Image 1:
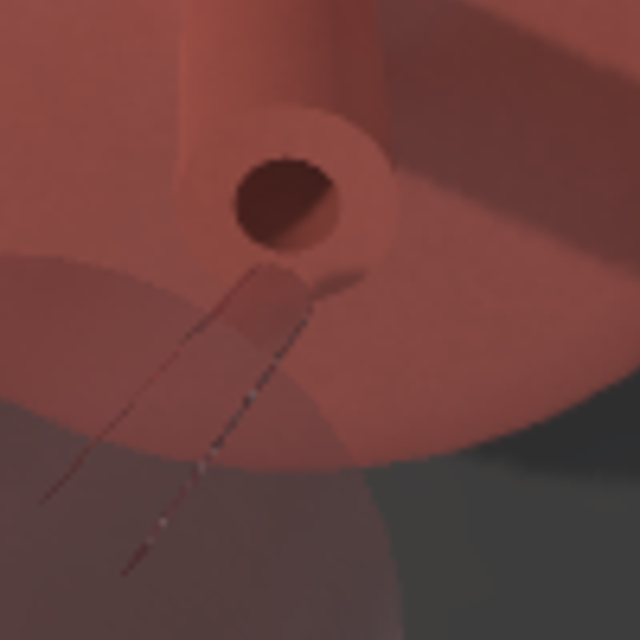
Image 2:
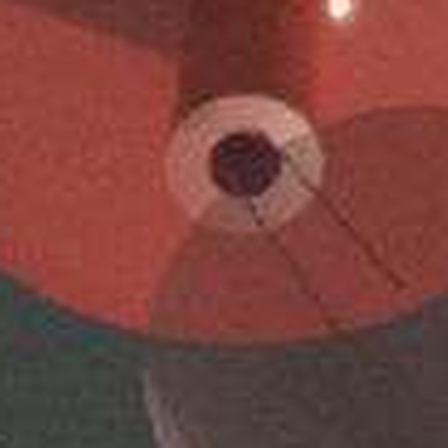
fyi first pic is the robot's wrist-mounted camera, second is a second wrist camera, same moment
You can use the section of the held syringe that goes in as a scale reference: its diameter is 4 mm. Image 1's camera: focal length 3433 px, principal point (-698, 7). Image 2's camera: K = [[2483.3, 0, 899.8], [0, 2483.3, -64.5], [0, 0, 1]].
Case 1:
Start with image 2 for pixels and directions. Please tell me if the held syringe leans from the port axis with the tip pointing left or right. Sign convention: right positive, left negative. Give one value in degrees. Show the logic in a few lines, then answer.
Tip at (243, 151)
30 mm back along its center line: (423, 376)
If it were straight, that would be at (224, 419)
The difference has a component of 196.0 px right
At about 21.7 px/mm, that's 196.0 / 21.7 = 9.0 mm
Its back end leans asin(9.0 / 30) = 17° that way, so its tip points left
=> -17
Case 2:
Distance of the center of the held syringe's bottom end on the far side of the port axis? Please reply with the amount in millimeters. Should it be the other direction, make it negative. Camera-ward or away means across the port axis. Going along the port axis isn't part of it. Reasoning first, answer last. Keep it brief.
Image 2: tip at (243, 151), port at (243, 165)
Image 1: tip at (274, 299), port at (287, 205)
Let g be the gap along the axis, d the offset away from image 2's camera, and s the offset to the right in image 2
s ≈ -0.1 mm
In image 2 it looks -0.8 mm out along the axis: 0.42 g + 0.91 d = -0.8
In image 1 it looks 3.9 mm out along the axis: 0.4 g - 0.88 d - 0.26 s = 3.9
Solving: g = 3.8 mm, d = -2.7 mm
=> -2.7
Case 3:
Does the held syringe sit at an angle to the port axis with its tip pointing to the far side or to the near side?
Far side
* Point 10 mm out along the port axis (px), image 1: (292, 307)
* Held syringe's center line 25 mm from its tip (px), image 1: (61, 567)
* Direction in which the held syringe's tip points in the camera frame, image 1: [0.53, -0.31, 0.79]
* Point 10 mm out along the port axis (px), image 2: (238, 240)
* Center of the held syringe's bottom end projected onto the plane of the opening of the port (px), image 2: (245, 124)
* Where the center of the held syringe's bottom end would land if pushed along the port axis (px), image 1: (272, 261)
